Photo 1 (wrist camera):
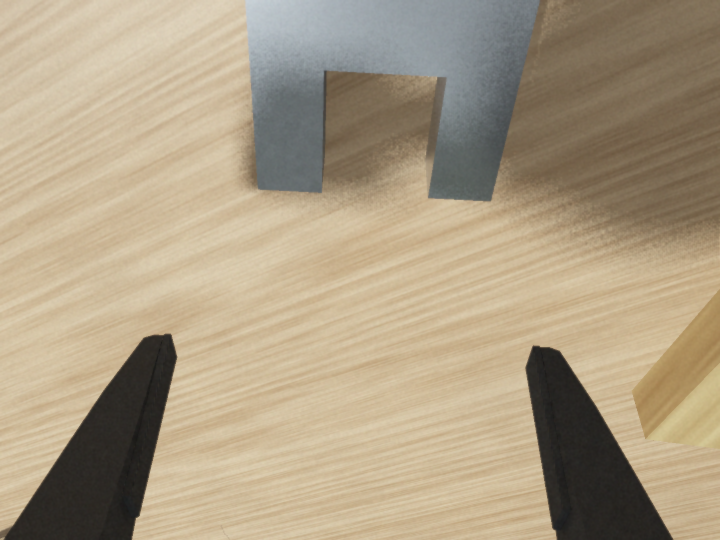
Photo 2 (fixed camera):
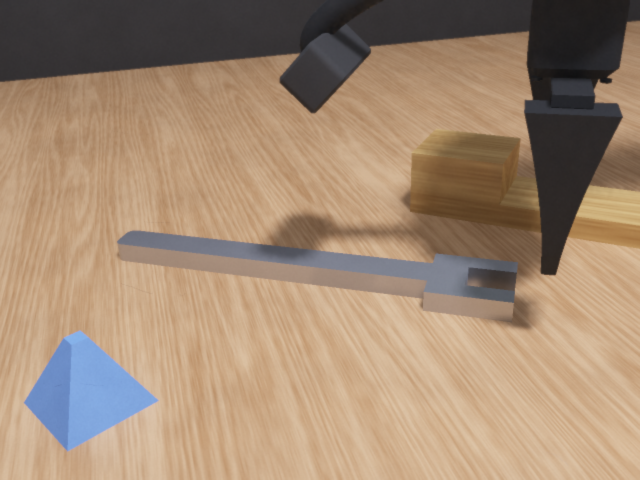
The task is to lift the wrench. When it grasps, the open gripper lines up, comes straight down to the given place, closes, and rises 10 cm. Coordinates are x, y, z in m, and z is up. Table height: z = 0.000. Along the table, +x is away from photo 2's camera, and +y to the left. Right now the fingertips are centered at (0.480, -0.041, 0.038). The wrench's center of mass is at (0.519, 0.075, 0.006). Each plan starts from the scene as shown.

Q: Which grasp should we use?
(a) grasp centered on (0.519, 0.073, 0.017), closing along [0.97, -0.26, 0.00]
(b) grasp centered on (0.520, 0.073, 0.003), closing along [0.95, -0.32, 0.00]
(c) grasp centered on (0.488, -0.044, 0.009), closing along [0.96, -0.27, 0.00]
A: (b)
